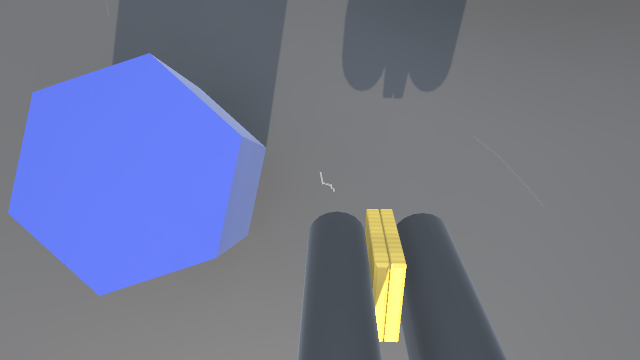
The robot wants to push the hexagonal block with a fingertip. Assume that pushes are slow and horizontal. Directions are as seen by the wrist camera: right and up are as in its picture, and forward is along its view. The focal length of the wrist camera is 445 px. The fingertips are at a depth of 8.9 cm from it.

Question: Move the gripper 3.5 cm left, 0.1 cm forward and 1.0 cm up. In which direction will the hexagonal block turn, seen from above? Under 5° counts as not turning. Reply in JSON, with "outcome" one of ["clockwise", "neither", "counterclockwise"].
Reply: {"outcome": "neither"}

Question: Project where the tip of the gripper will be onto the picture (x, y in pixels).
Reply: [199, 192]
